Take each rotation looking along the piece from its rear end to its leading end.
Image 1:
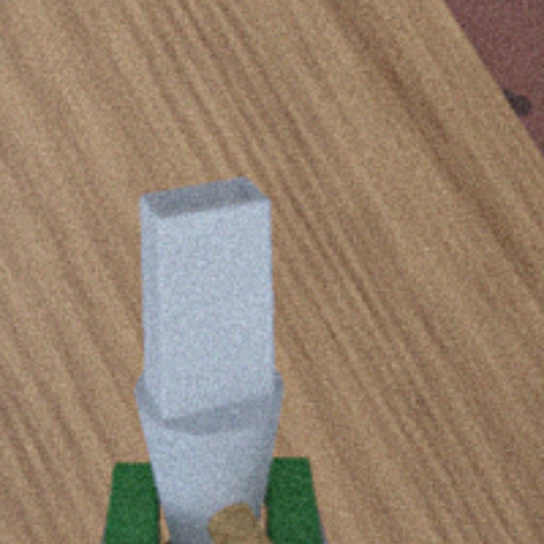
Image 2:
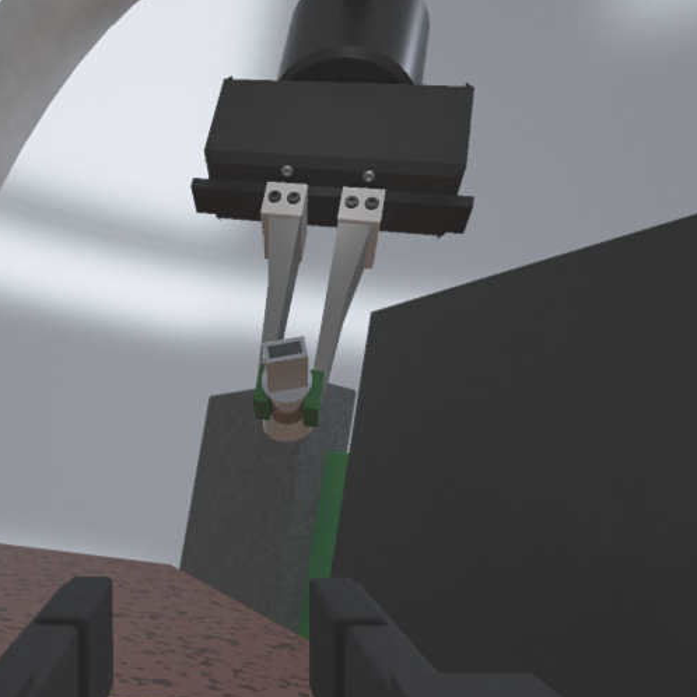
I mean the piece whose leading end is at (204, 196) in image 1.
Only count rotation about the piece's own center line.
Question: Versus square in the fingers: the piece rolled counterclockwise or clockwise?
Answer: Clockwise
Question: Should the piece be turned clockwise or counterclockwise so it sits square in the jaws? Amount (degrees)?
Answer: Counterclockwise, 19 deg
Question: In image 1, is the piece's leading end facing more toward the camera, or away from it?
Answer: Toward
